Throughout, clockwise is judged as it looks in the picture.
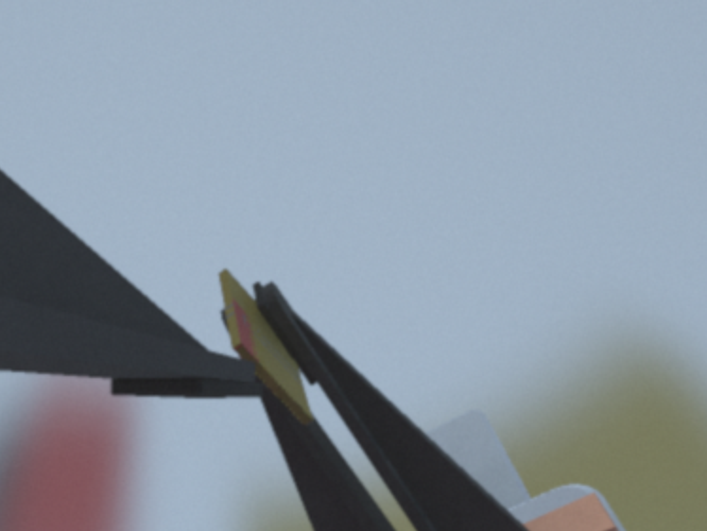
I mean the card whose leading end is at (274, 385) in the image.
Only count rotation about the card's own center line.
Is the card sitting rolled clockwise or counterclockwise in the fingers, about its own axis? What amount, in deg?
Counterclockwise, 7°

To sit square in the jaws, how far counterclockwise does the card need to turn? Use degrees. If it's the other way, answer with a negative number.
-7
